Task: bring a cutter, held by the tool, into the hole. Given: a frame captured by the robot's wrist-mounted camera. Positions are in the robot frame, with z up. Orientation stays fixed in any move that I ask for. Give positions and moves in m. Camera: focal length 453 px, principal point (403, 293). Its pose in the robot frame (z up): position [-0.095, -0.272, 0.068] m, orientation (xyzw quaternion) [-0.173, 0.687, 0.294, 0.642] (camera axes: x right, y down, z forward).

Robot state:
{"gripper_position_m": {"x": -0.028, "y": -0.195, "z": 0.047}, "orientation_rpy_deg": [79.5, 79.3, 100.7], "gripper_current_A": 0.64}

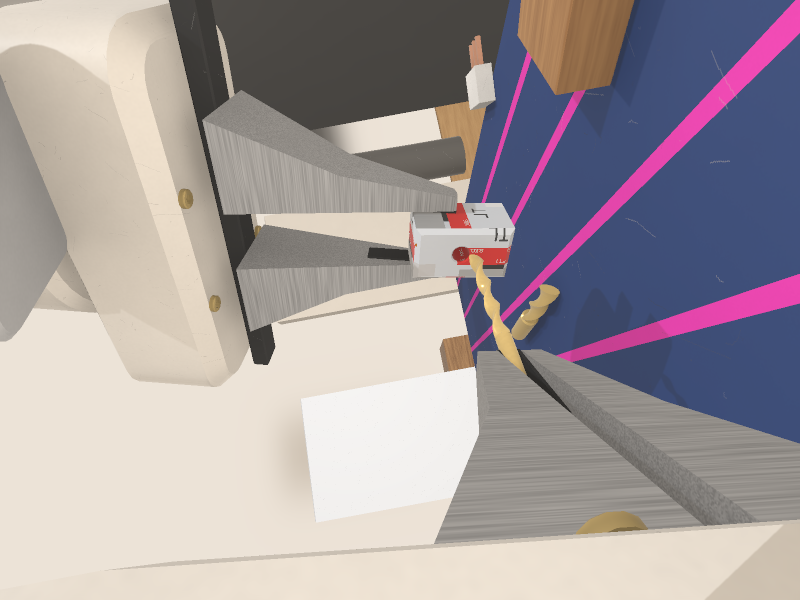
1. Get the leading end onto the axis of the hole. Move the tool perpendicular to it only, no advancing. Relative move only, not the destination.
{"x": 0.000, "y": -0.001, "z": 0.004}
